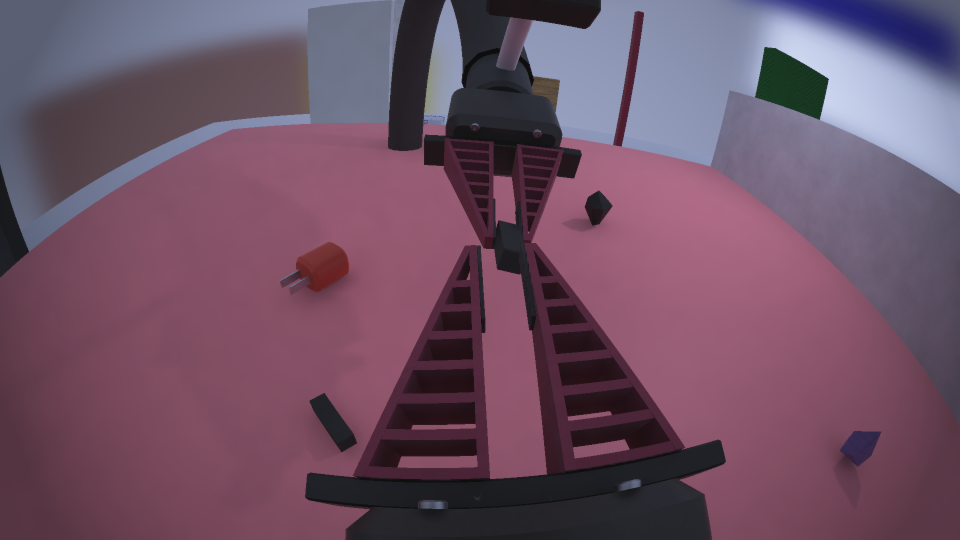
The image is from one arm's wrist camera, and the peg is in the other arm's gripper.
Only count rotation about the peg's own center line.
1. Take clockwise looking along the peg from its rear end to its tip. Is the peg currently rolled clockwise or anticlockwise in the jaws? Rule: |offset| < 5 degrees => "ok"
Anticlockwise
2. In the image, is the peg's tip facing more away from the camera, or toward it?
Toward
